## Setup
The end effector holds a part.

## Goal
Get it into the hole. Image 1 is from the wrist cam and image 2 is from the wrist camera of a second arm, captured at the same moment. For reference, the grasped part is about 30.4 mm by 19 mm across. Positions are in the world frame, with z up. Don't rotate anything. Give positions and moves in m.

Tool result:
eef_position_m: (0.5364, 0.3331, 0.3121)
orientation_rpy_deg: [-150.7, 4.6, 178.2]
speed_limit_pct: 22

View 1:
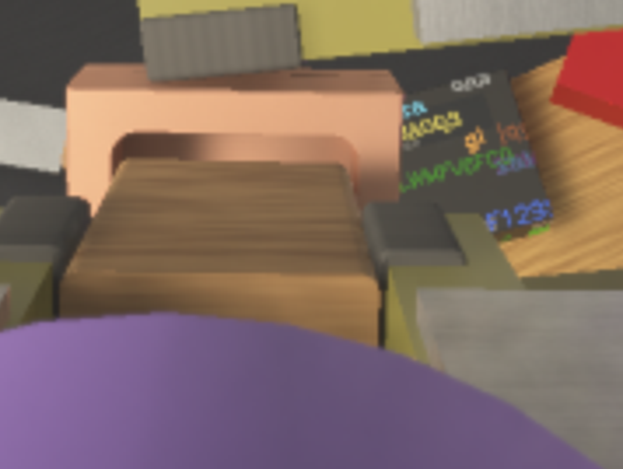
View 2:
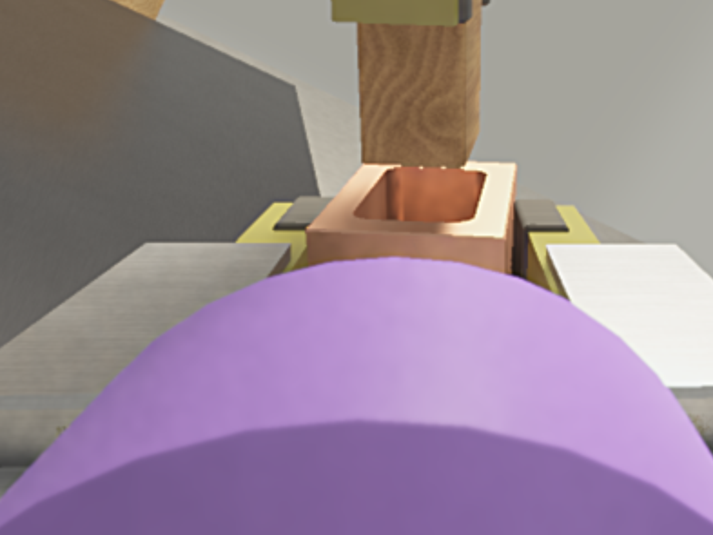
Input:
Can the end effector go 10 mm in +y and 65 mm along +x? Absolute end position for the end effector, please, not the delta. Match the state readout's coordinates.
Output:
(0.6014, 0.3431, 0.3121)
